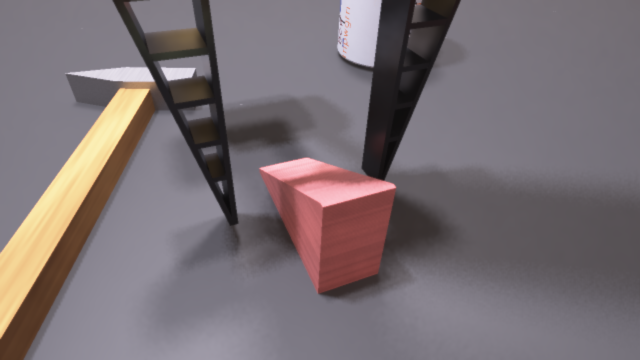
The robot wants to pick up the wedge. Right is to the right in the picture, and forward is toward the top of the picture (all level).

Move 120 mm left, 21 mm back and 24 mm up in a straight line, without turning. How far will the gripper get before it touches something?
About 22 mm
